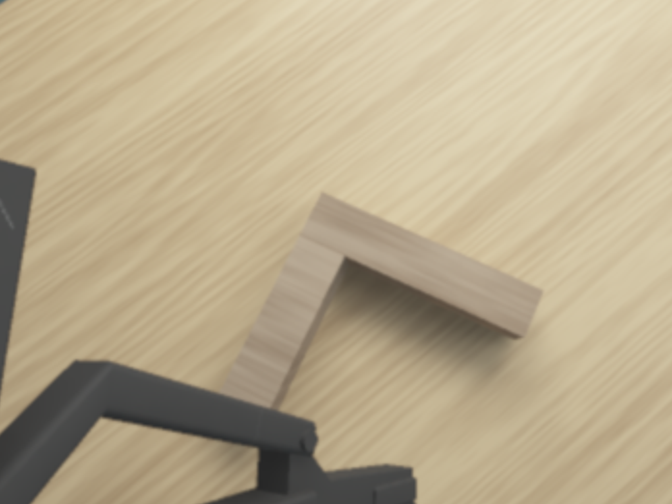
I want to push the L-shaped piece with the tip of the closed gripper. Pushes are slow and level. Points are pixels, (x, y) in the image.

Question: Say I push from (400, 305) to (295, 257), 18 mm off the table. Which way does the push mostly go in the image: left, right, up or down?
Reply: left

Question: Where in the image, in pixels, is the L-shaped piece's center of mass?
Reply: (364, 292)

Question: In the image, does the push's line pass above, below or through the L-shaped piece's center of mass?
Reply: Through it

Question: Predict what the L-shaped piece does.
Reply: It slides along with almost no turn.
